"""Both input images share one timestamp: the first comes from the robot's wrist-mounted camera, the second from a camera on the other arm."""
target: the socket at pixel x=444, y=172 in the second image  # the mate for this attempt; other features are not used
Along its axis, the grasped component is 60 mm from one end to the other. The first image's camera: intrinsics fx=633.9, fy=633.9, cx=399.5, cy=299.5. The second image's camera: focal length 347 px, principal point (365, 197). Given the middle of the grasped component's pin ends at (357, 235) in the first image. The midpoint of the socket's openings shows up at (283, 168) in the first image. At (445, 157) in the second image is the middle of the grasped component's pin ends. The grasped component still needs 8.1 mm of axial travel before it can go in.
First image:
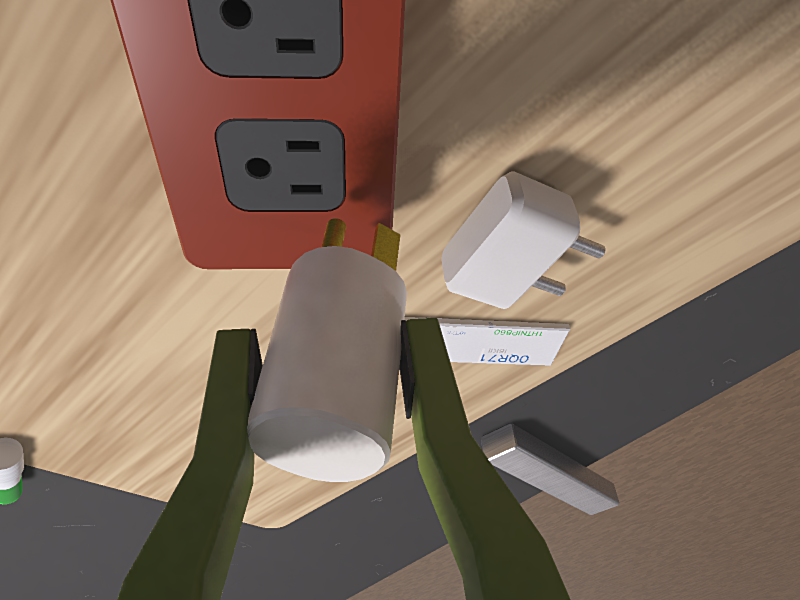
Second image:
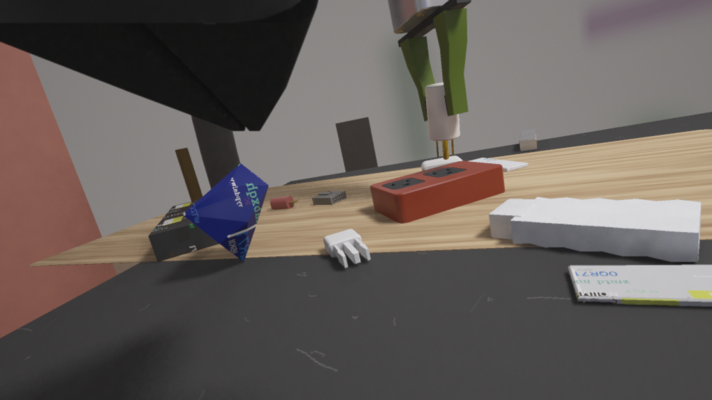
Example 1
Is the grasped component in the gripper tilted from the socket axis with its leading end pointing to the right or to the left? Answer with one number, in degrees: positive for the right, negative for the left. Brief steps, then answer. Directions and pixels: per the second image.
Leading end at (445, 157)
50 mm back along its center line: (441, 96)
If it were straight, that would be at (437, 97)
The difference has a component of 4.5 px to the right
At about 1.28 px/mm, that's 4.5 / 1.28 = 3.5 mm
Its tail end leans asin(3.5 / 50) = 4° that way, so its leading end points to the left
Answer: -4
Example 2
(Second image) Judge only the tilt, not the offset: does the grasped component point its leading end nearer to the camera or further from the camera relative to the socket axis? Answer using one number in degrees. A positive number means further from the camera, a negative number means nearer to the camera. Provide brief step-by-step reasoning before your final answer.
If it were straight, the grasped component would be seen about 81° from end-on
It's seen about 74° from end-on
Its tail end leans 81 - 74 = 7° nearer to the camera, so its leading end points further from the camera
Answer: 7
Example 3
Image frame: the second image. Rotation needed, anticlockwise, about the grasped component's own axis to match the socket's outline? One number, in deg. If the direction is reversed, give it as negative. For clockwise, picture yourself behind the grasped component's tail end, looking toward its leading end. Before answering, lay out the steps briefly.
Across its leading end, its midline runs from (437, 158) to (454, 156)
Matched to the socket, that would run from (438, 159) to (452, 155)
So it's rolled about 30° clockwise
Answer: 30
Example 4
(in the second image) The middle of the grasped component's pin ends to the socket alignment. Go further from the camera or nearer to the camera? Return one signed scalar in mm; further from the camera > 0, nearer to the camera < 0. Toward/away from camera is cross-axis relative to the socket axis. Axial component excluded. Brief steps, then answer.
The second image: leading end at (445, 157), socket at (444, 172)
The first image: leading end at (357, 235), socket at (283, 168)
Let g be the gap along the axis, d the offset away from the second image's camera, and s the offset to the right in the second image
s ≈ 3.1 mm
In the second image it looks 12.3 mm out along the axis: 0.98 g + 0.19 d = 12.3
In the first image it looks 19.6 mm across the axis (right is positive): 0.93 d - 0.37 s = 19.6
Solving: g = 8.2 mm, d = 22.3 mm
Answer: -22.3
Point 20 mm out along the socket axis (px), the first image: (277, 224)
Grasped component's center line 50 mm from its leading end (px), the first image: (325, 406)
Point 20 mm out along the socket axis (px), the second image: (440, 147)
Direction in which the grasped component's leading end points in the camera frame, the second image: [0.15, 0.92, 0.36]
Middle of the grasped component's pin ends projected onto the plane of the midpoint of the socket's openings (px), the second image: (447, 166)
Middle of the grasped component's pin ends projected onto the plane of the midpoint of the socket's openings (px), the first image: (357, 213)
